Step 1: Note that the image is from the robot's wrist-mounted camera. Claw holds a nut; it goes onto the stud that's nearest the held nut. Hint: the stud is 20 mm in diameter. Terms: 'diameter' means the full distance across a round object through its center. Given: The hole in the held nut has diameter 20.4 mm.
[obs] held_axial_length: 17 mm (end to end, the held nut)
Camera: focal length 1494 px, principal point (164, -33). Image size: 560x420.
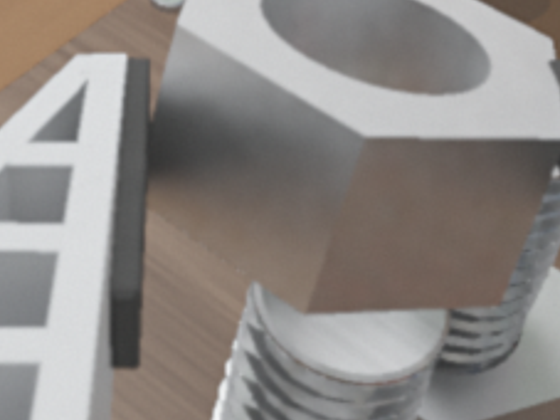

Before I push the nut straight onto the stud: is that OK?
No. Swing the nut's rear end 17 degrees toward the camera, pivoting on its lower end. Shift the nut 5 mm right and 2 mm away from the camera. Then slide it straight on.

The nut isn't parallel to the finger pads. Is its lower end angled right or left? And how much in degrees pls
13 degrees left

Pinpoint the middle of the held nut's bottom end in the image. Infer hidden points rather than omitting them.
(320, 196)

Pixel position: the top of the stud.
(353, 293)

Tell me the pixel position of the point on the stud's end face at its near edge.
(331, 367)

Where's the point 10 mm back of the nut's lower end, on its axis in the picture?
(352, 101)

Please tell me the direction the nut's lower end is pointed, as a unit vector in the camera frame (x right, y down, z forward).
[-0.23, 0.88, 0.40]

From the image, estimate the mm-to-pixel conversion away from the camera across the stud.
8.1

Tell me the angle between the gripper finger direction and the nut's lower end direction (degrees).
91

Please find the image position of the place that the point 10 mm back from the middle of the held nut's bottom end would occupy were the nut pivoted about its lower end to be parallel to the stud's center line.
(343, 119)

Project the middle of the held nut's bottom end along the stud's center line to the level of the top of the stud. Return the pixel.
(292, 292)
